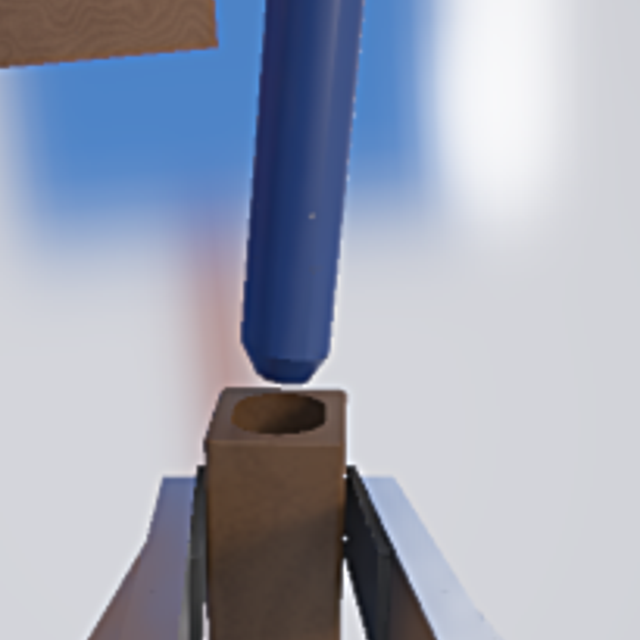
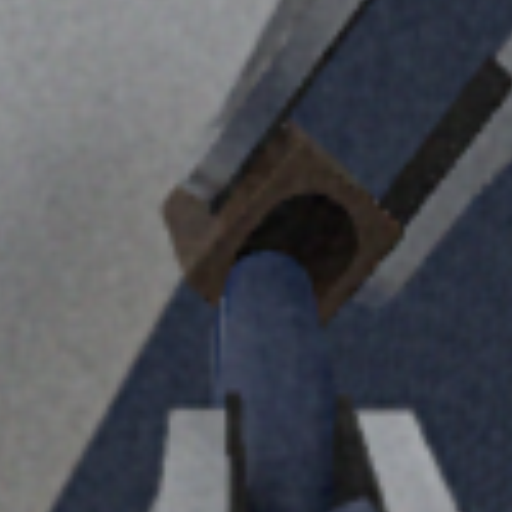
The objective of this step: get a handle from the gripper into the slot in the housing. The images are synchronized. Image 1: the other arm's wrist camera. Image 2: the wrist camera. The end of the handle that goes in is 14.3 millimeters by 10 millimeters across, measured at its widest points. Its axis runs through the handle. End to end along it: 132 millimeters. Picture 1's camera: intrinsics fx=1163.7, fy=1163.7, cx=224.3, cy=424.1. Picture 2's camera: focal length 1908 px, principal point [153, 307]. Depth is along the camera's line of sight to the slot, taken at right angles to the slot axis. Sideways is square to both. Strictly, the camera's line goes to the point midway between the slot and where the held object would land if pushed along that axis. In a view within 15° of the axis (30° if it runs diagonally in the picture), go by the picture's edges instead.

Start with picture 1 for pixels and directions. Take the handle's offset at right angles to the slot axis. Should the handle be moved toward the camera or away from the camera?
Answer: toward the camera
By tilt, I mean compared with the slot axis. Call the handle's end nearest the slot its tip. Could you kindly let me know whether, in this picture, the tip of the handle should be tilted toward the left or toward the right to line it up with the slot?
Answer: The tip should be tilted toward the right.
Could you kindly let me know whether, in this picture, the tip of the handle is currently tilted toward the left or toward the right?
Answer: The tip is tilted toward the left.
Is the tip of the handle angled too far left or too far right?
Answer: Too far left
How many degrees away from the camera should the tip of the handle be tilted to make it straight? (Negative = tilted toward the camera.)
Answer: 3°
